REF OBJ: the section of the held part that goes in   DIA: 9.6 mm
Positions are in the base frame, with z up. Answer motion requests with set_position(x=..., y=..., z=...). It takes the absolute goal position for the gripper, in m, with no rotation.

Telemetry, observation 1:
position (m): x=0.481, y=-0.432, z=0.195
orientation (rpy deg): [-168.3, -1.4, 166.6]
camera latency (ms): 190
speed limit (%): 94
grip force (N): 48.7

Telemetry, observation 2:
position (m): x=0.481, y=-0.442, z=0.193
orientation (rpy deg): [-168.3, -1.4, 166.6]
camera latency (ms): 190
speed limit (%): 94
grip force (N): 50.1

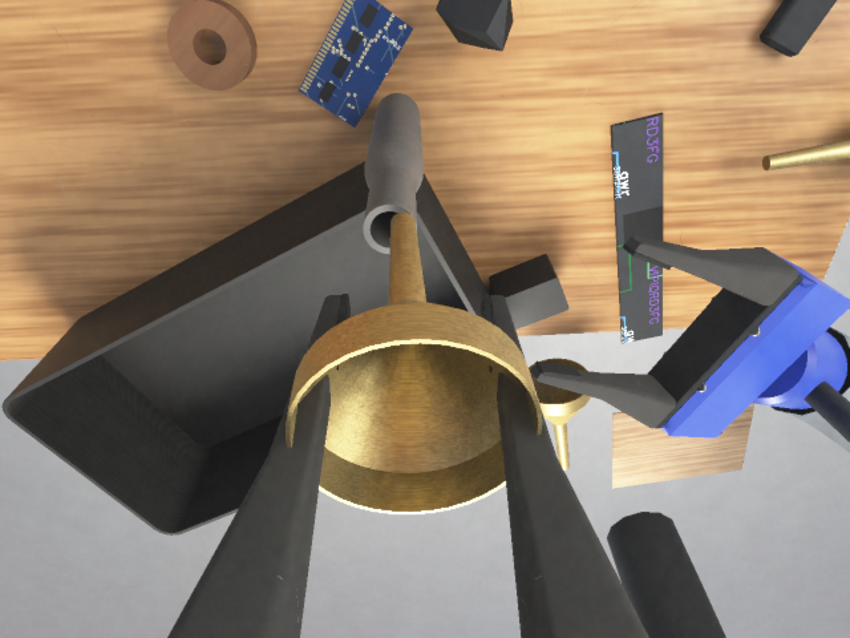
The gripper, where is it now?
x=0.481, y=-0.442, z=0.193
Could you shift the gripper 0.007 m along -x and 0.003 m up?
set_position(x=0.474, y=-0.442, z=0.196)
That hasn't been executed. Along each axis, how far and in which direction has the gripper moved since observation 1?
x=0.000, y=-0.010, z=-0.002
